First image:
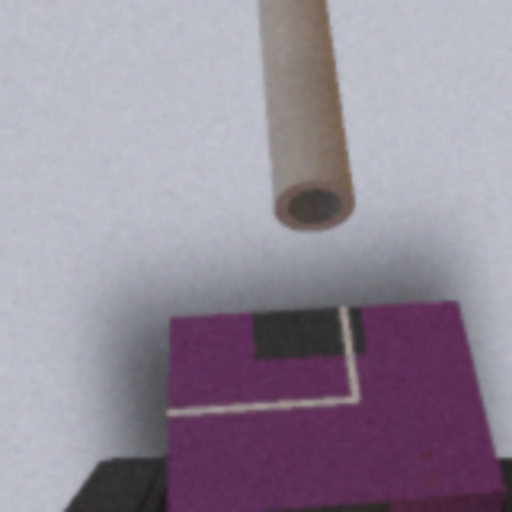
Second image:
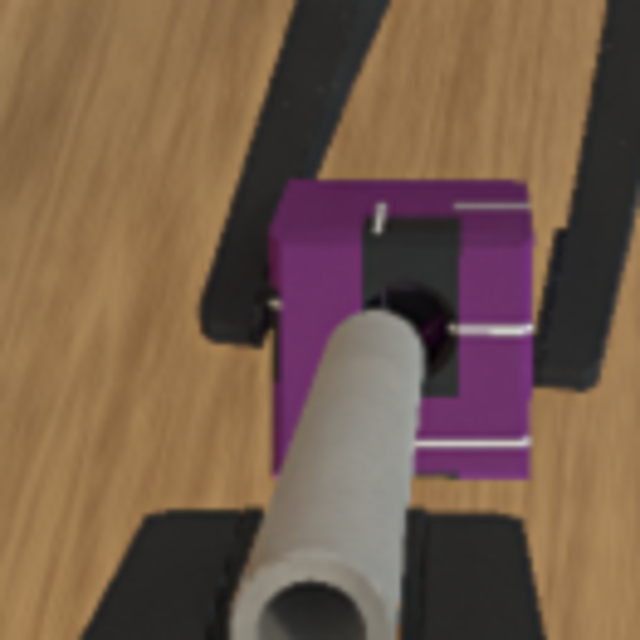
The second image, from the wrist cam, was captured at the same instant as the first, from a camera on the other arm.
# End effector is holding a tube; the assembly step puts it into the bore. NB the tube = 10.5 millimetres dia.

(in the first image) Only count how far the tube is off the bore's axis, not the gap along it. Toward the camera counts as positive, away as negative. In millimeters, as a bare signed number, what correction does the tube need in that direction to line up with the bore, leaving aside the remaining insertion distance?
-5

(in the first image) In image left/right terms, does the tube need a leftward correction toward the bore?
Yes

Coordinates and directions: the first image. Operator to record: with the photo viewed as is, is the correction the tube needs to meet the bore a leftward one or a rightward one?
Leftward

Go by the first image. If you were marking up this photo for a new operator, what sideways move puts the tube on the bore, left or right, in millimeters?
Left, 3 mm

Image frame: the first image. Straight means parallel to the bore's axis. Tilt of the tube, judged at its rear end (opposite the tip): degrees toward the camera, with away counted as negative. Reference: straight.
8°

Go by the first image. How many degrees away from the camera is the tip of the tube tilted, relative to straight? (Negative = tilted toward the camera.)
8°
